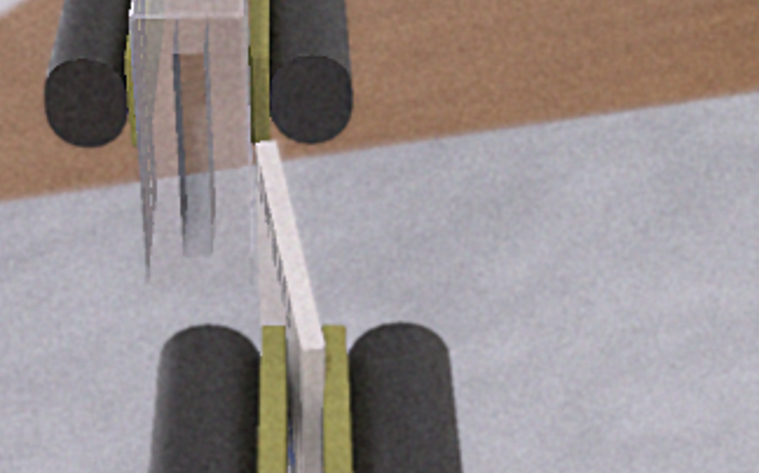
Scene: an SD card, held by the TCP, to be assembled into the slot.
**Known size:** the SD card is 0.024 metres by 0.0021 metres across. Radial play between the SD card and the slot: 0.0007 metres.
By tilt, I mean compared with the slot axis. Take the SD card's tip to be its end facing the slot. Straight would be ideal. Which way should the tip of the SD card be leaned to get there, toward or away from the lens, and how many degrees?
Away from the lens, 7.2°

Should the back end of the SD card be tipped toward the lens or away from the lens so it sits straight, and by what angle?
Toward the lens, 7.2°

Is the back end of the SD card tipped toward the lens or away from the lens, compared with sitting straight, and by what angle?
Away from the lens, 7.2°

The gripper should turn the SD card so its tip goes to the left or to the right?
So the tip goes to the right.

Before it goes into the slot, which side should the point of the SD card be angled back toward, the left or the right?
It should be angled back toward the right.

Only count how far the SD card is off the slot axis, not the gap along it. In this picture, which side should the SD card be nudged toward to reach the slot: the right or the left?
It should be nudged toward the left.

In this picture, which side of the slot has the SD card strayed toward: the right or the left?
It has strayed toward the right.
